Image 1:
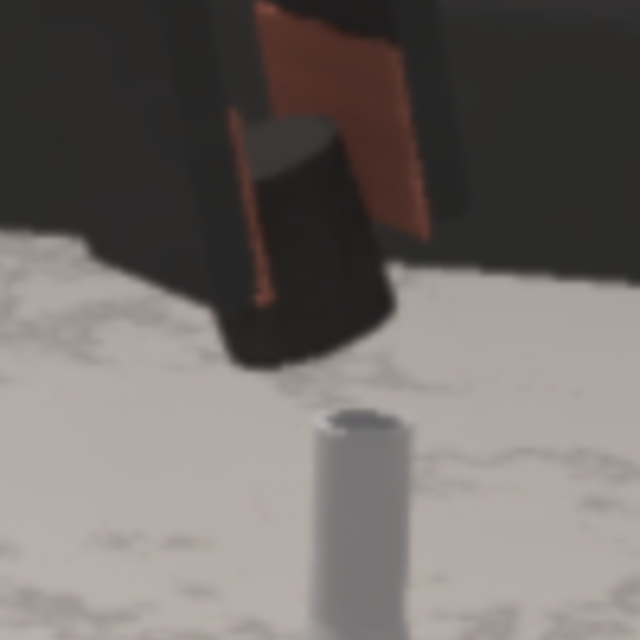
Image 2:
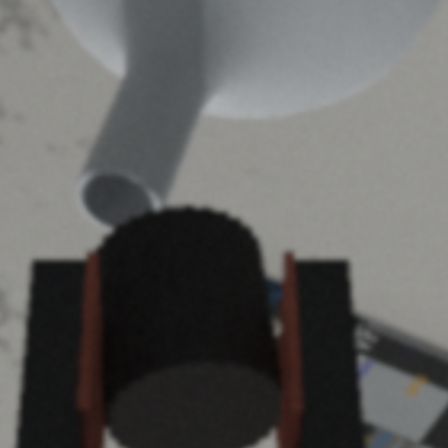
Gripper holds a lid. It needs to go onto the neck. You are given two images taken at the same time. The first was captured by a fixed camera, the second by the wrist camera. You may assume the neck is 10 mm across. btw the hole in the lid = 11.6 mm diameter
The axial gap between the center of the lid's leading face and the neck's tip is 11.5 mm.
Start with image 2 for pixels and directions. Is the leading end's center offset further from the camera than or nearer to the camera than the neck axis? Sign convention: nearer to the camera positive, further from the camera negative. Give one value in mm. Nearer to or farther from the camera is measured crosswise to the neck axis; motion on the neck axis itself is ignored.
7.1

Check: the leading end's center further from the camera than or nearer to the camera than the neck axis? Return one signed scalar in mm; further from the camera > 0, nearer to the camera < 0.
-7.1

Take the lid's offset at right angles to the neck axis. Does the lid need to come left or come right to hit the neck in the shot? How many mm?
Left, 8.1 mm

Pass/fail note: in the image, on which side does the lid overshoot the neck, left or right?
Right
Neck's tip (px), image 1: (364, 421)
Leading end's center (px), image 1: (312, 329)
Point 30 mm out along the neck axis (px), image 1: (376, 124)
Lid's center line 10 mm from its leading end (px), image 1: (280, 236)
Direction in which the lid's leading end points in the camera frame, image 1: [0.32, 0.90, 0.29]
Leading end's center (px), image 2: (176, 261)
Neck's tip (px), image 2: (117, 202)
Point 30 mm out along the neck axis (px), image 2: (32, 407)
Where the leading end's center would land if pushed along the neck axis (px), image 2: (204, 187)
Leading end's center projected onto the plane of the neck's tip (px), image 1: (308, 444)

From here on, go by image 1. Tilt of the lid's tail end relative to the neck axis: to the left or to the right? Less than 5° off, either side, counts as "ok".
Left
